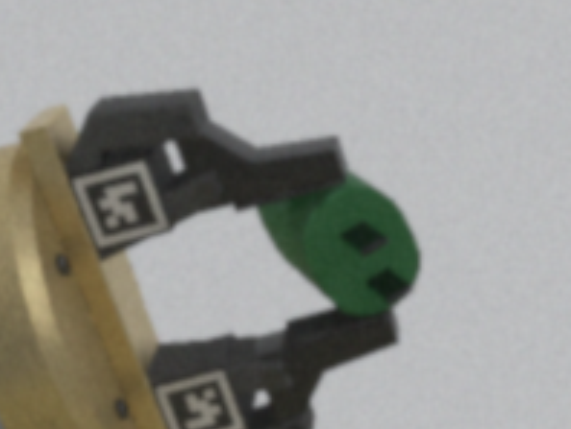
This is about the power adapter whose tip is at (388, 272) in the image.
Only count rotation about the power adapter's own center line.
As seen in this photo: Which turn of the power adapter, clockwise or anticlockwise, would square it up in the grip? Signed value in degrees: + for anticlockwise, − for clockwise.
-10.6
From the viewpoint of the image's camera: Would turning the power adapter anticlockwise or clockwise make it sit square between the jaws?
Clockwise
